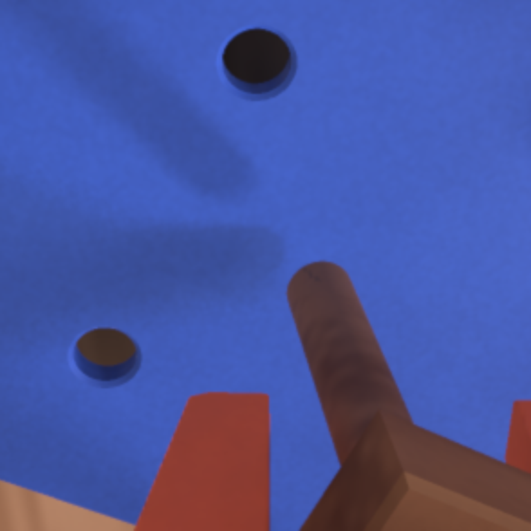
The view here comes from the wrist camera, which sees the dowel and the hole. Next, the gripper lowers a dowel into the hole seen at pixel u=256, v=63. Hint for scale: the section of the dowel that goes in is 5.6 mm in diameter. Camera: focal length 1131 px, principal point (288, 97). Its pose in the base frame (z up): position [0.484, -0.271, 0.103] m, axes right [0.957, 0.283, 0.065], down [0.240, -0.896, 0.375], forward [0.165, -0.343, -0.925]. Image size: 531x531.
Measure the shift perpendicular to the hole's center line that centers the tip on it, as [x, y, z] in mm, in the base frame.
[-9.7, 15.9, 0.0]
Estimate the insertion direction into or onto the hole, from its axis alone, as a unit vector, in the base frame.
[0.00, 0.00, -1.00]
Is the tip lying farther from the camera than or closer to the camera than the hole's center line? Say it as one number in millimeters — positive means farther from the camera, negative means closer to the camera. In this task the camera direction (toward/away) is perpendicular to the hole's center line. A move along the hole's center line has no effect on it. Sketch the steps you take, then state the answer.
Tip at (319, 291), hole at (256, 63)
Gap along the axis ≈ 6.9 mm
Pushed straight in, it lands at (312, 249)
Its miss has a component of 192.4 px farther from the camera
Scale that way ≈ 10.44 px/mm
Offset = 192.4 / 10.44 = 18.4 mm
So: 18.4
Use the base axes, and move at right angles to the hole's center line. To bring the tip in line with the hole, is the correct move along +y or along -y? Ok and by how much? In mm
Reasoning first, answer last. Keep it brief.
Move right ≈ -2.4 mm, along [0.91, 0.41, 0.00]
Move farther from the camera ≈ -18.4 mm, along [0.41, -0.91, 0.00]
y: -2.4 × 0.41 + -18.4 × -0.91 = 15.8 mm
So: +y, 15.8 mm
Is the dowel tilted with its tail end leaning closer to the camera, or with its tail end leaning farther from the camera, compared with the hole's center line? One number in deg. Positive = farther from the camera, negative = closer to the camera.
-2
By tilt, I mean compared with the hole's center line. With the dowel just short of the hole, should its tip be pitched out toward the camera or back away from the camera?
Out toward the camera
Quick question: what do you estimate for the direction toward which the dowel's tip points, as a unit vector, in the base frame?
[-0.08, -0.07, -0.99]
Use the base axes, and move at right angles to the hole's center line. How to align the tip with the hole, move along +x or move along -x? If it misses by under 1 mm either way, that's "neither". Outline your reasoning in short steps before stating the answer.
Move right ≈ -2.4 mm, along [0.91, 0.41, 0.00]
Move farther from the camera ≈ -18.4 mm, along [0.41, -0.91, 0.00]
x: -2.4 × 0.91 + -18.4 × 0.41 = -9.7 mm
So: -x
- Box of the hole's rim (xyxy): [221, 30, 291, 95]
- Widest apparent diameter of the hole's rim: 70 px
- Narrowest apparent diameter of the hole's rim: 65 px
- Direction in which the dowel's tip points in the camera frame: [-0.16, -0.33, 0.93]
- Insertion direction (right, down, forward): [-0.07, -0.37, 0.92]
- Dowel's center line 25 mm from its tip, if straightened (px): (354, 500)
